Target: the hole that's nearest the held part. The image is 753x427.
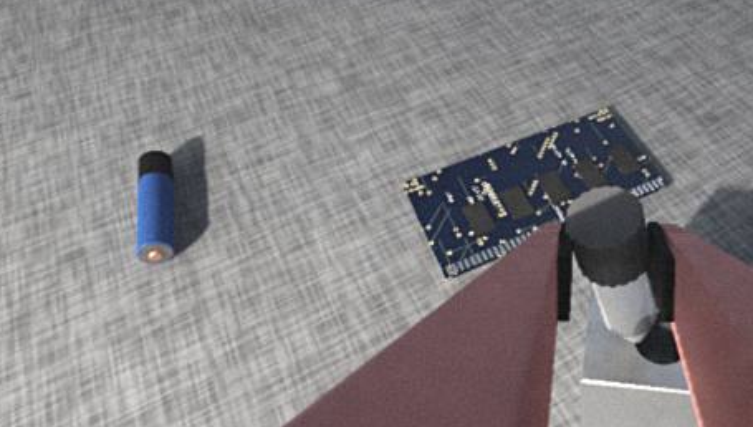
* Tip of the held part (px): [637, 337]
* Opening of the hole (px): [661, 338]
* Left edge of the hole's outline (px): [633, 333]
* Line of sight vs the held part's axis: 30 deg
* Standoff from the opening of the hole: 0.4 mm
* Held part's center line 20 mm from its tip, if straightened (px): [642, 290]
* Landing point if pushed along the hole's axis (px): [636, 338]
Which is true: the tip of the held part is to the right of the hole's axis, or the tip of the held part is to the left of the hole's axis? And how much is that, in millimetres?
5.8 mm left
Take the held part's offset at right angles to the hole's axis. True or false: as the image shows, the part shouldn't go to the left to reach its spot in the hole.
True
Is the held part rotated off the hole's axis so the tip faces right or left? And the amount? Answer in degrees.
11 deg right
